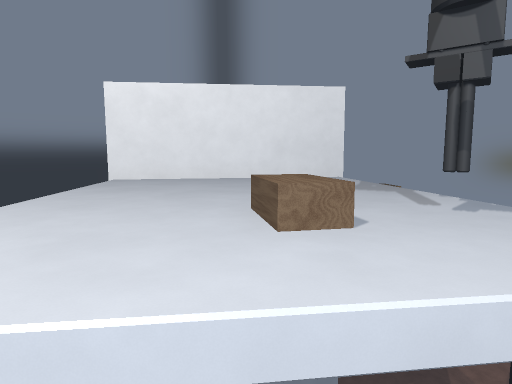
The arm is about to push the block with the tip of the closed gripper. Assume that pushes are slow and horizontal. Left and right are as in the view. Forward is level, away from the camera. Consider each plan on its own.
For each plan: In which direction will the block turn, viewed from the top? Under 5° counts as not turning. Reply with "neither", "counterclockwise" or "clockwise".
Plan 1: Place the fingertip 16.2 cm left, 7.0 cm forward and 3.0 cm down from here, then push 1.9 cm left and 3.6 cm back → counterclockwise
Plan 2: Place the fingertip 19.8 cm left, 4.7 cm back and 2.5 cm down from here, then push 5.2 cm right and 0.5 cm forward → counterclockwise
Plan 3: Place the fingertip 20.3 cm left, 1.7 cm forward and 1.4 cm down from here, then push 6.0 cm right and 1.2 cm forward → clockwise
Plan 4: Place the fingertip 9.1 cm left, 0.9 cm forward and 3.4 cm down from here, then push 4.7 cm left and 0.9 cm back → neither
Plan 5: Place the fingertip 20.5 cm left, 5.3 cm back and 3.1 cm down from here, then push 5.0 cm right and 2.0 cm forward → counterclockwise
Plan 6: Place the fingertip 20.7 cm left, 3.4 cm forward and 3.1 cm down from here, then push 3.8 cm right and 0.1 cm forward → clockwise
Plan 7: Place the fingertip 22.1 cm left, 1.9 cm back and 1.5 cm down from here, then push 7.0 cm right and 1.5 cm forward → neither
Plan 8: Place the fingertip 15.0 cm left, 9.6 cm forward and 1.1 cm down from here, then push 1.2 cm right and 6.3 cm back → clockwise
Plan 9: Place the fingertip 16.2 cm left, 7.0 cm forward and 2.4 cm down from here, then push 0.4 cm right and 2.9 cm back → neither
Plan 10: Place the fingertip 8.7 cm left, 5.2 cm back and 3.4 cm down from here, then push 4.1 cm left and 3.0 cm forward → clockwise
